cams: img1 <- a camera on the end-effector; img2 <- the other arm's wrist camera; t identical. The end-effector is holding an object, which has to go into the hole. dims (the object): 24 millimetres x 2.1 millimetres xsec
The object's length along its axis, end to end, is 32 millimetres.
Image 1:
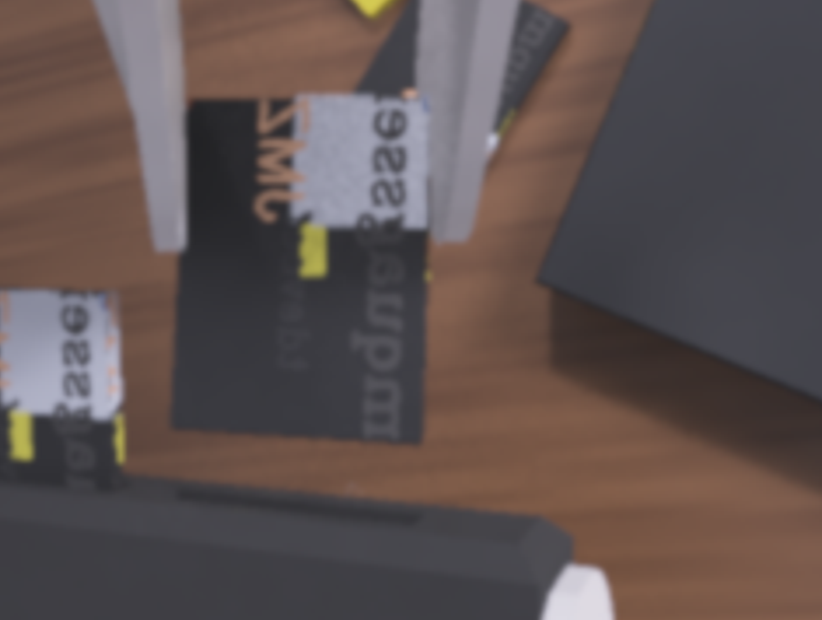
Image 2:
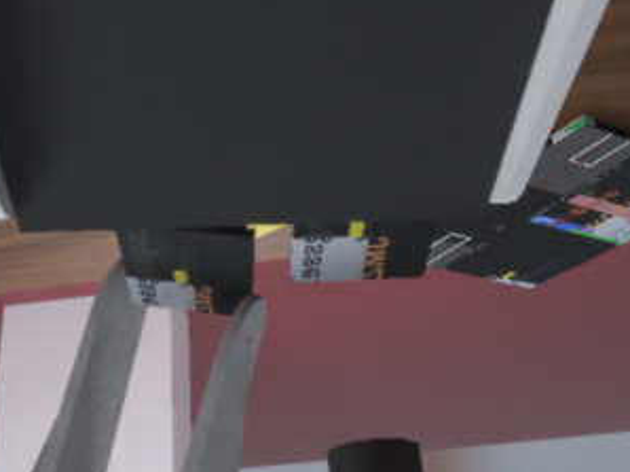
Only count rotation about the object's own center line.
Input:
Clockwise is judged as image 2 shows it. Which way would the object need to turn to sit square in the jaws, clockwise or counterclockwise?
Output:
Clockwise
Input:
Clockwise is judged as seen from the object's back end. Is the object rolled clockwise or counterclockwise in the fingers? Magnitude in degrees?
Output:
Clockwise, 16°
